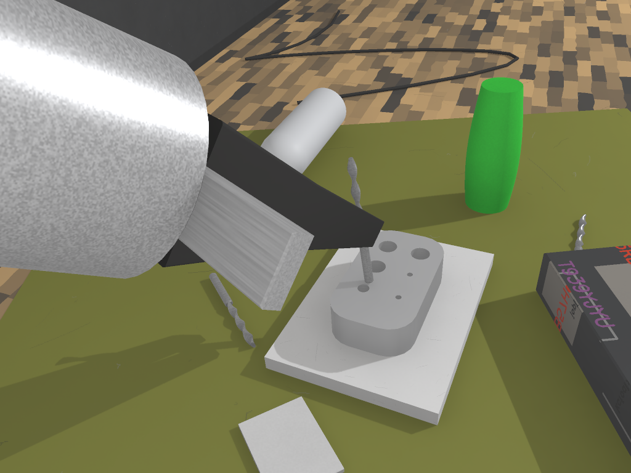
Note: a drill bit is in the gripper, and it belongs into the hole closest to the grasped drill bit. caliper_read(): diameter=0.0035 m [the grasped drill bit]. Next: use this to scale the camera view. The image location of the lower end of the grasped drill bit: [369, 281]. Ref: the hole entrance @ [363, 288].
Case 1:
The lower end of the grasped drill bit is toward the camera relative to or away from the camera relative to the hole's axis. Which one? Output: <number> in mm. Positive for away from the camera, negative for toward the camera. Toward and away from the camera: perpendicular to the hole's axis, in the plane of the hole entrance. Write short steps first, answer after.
Bottom at [369, 281], hole at [363, 288]
Gap along the axis ≈ 0.6 mm
Pushed straight in, it lands at [369, 282]
Its miss has a component of 5.7 px away from the camera
Scale that way ≈ 1.71 px/mm
Offset = 5.7 / 1.71 = 3.3 mm
So: 3.3
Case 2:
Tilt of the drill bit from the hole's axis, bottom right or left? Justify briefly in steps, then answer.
Bottom at [369, 281]
30 mm back along its center line: [358, 208]
If it were straight, that would be at [368, 217]
The difference has a component of 10.3 px left
At about 2.76 px/mm, that's 10.3 / 2.76 = 3.7 mm
Its rear end leans asin(3.7 / 30) = 7° that way, so its bottom points right
So: right
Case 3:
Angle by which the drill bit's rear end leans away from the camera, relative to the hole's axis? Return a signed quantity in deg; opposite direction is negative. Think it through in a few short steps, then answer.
Bottom at [369, 281]
30 mm back along its center line: [358, 208]
If it were straight, that would be at [368, 217]
The difference has a component of 12.2 px away from the camera
At about 1.55 px/mm, that's 12.2 / 1.55 = 7.9 mm
Its rear end leans asin(7.9 / 30) = 15° that way, so its bottom points toward the camera
So: 15
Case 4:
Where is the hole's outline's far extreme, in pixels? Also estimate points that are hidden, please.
[363, 284]
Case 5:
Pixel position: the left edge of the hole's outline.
[357, 288]
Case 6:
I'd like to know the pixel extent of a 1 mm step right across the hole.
2.6
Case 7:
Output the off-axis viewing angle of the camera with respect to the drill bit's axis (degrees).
65°
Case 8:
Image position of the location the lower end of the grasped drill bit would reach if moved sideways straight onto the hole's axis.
[363, 287]
